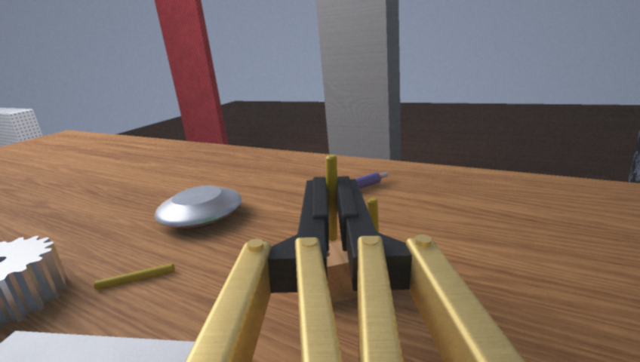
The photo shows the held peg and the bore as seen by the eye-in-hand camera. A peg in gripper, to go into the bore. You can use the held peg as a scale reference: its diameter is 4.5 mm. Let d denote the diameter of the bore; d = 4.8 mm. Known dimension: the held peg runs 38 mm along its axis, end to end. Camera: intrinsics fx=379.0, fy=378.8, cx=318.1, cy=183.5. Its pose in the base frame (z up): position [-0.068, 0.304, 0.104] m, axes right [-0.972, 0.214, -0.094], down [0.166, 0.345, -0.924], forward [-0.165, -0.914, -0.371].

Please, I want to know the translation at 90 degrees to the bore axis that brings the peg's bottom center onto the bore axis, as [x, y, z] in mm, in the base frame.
[4.1, 0.6, 0.0]
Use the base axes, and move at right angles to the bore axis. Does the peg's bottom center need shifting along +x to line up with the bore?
yes
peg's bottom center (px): [332, 239]
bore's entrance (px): [324, 254]
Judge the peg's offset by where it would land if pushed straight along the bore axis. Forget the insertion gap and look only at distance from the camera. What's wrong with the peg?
Too far from the camera.
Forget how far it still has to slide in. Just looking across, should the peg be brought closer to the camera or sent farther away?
closer
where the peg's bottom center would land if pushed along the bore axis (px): [333, 251]
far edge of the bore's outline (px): [324, 251]
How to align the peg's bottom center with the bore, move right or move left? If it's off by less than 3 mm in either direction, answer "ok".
left
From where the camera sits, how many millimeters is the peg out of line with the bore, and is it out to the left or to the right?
3.9 mm, to the right
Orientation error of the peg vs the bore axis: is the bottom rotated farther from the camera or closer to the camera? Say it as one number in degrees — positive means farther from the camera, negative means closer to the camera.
0
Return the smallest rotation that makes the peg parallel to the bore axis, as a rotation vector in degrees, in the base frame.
[1, 4, 0]
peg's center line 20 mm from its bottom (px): [331, 197]
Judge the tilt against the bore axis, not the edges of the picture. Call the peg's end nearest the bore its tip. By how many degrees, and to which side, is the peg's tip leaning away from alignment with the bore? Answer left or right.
4 degrees, left
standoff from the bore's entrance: 6.3 mm
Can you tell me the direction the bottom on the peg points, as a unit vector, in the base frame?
[0.07, -0.01, -1.00]
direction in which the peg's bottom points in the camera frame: [0.02, 0.93, 0.37]
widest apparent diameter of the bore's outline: 11 px
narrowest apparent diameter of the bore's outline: 6 px
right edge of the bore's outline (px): [330, 254]
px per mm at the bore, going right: 2.3
